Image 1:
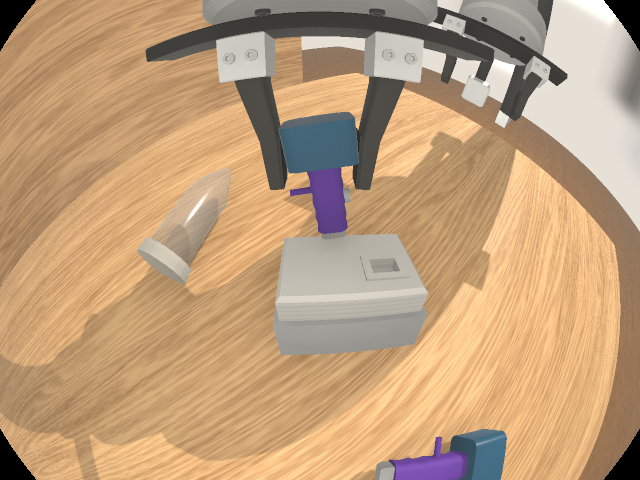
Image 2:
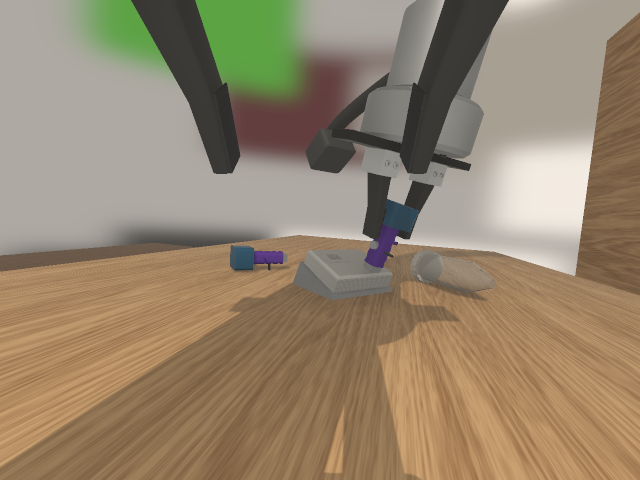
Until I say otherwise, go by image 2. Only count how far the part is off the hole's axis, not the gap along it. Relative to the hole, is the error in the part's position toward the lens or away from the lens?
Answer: Toward the lens

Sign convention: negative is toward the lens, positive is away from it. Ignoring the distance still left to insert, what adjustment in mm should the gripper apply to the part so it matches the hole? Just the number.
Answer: 2

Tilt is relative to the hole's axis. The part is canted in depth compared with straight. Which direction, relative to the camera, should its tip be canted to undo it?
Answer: Away from the camera

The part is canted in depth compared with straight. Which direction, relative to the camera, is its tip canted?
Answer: Toward the camera

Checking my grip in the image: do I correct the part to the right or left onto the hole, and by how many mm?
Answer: Left, 33 mm

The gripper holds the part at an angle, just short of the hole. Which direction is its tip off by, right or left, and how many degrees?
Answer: Left, 2 degrees

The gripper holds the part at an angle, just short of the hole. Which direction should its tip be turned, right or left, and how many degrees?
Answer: Right, 2 degrees
